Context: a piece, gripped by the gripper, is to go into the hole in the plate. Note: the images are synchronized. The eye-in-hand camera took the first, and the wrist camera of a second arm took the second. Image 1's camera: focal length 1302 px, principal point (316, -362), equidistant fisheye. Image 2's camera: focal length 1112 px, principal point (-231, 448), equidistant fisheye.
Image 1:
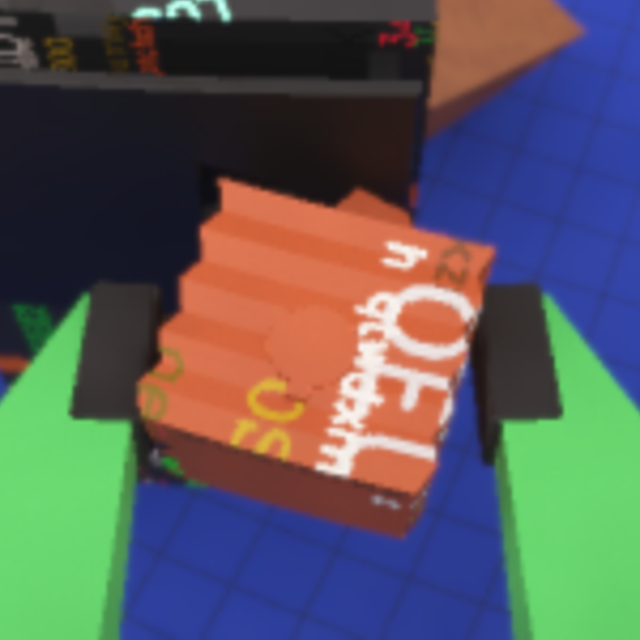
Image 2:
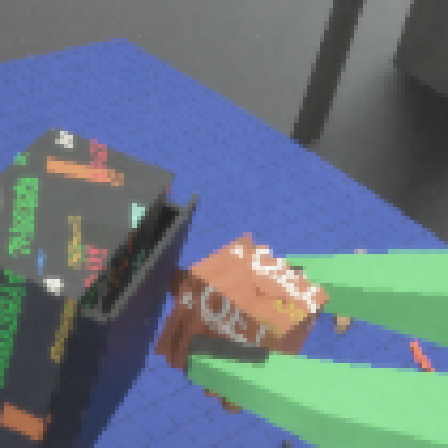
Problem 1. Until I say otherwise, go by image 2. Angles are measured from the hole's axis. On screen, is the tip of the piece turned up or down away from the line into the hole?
up

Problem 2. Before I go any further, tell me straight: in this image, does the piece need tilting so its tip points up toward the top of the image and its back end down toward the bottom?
No

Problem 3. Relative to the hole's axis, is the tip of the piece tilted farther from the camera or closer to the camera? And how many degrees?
11° farther

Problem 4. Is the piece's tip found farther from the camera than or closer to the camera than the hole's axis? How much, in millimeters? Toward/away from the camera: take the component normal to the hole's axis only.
13.5 mm farther

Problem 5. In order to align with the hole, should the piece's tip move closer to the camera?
Yes

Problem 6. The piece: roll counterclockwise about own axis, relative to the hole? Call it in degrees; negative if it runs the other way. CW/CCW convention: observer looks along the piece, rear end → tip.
0
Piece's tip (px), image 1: (373, 205)
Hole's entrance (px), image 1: (233, 192)
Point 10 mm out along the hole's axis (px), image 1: (228, 269)
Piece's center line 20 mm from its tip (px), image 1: (321, 364)
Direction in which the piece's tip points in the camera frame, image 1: [0.29, -0.62, 0.73]
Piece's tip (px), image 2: (176, 274)
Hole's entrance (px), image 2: (154, 299)
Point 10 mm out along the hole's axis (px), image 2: (192, 316)
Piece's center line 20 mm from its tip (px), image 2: (239, 321)
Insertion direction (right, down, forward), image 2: [-0.82, -0.43, 0.38]
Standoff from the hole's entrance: 1.0 mm
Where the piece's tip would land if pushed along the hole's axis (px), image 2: (173, 273)
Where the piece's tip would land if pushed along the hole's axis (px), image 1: (373, 198)
